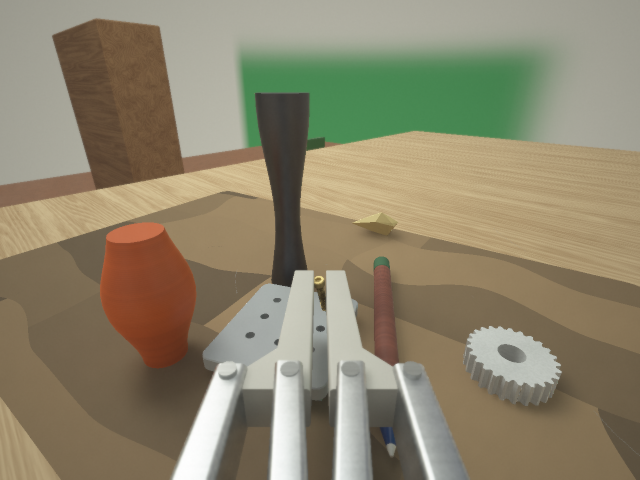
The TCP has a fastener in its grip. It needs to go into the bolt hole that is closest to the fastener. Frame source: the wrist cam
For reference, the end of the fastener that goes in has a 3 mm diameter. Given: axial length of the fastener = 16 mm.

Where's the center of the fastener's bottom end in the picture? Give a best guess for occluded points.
[325, 308]
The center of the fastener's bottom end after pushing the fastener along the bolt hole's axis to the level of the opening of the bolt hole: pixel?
[324, 331]
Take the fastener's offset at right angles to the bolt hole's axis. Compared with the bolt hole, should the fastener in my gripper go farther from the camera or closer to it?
It should go farther from the camera.
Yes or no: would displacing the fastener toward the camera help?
No
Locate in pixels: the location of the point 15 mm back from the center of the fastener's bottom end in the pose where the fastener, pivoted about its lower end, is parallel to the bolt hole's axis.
[325, 276]
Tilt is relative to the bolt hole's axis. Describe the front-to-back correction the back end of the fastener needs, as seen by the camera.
Leaning away from the camera
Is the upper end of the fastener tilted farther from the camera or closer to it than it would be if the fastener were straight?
closer
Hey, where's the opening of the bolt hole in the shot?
[320, 328]
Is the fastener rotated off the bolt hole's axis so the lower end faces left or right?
right
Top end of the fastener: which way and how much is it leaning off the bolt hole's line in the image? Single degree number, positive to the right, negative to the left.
-10°
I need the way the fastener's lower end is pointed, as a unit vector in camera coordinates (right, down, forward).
[0.17, 0.80, 0.57]
